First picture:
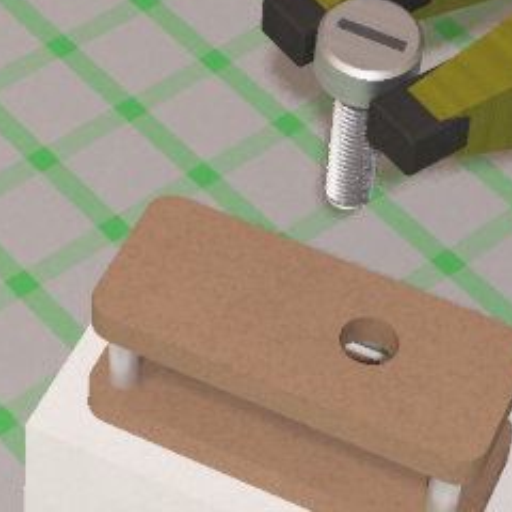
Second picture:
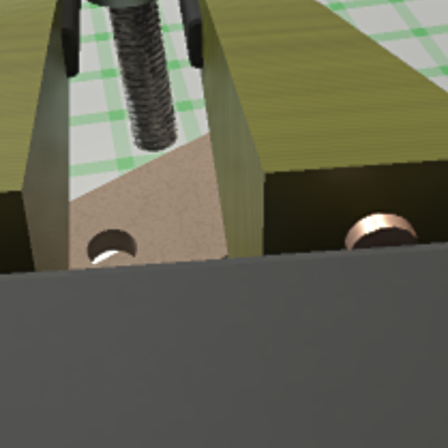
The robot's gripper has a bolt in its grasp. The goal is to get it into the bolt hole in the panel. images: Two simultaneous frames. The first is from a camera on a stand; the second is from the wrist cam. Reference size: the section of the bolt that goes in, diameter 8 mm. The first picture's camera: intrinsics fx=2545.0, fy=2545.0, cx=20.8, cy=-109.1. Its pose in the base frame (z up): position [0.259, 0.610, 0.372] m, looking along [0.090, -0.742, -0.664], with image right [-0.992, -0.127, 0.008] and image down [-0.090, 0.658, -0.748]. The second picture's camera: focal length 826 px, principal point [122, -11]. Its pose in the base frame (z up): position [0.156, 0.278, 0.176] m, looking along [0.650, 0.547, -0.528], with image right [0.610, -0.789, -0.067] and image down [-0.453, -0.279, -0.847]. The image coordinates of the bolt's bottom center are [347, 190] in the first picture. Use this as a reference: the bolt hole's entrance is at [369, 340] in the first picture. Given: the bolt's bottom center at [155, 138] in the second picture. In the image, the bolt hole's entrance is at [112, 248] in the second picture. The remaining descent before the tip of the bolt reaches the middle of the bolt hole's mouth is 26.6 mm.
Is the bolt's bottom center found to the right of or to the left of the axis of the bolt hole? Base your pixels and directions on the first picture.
left
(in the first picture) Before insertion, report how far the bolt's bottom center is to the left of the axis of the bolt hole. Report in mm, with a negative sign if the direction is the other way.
6.7
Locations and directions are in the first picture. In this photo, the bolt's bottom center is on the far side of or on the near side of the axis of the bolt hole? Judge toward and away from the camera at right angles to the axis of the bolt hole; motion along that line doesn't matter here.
far side
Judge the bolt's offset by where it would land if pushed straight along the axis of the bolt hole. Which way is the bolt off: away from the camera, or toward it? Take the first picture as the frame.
away
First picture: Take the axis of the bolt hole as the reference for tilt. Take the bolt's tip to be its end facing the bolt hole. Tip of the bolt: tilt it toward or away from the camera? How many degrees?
Toward, 6.2°
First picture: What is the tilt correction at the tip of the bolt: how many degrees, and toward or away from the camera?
6.2° toward the camera
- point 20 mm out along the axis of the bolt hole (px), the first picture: [382, 258]
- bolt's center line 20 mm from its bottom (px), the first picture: [359, 111]
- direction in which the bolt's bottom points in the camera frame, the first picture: [0.01, 0.67, 0.74]
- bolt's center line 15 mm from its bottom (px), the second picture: [143, 65]
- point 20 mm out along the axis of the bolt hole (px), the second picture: [103, 171]
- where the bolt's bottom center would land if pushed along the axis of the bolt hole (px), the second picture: [162, 244]
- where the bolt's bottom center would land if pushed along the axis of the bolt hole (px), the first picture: [332, 301]
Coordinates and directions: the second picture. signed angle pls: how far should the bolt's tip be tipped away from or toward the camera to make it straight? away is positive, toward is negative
+4.0°
